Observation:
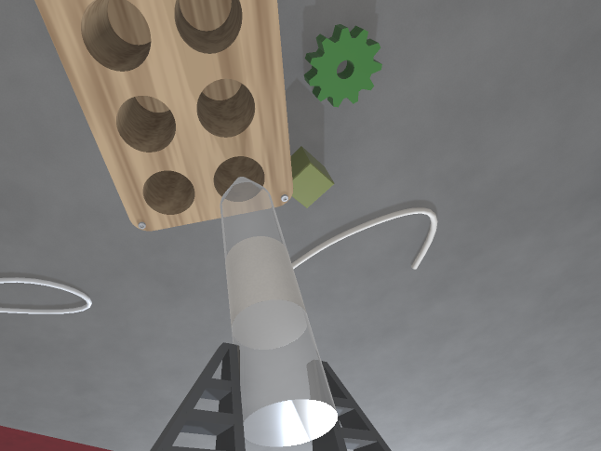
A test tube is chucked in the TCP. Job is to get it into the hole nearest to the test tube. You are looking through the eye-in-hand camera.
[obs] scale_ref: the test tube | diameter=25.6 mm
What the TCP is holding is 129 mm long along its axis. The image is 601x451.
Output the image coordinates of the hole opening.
[239, 180]

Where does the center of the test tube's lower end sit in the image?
[241, 181]

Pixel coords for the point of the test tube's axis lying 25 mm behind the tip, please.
[246, 207]

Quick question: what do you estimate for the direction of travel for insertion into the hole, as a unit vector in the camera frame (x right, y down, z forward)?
[-0.09, -0.61, 0.79]

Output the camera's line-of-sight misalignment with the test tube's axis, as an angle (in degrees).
30

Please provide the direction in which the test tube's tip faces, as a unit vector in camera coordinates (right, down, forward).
[-0.09, -0.61, 0.79]

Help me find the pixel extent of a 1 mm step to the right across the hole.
1.8

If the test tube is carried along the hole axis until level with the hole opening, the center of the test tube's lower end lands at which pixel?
[241, 179]

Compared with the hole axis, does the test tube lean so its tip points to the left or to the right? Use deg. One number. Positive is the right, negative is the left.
0

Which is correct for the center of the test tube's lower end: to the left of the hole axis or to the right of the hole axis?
Right

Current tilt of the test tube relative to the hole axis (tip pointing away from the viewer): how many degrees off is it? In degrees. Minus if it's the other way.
0
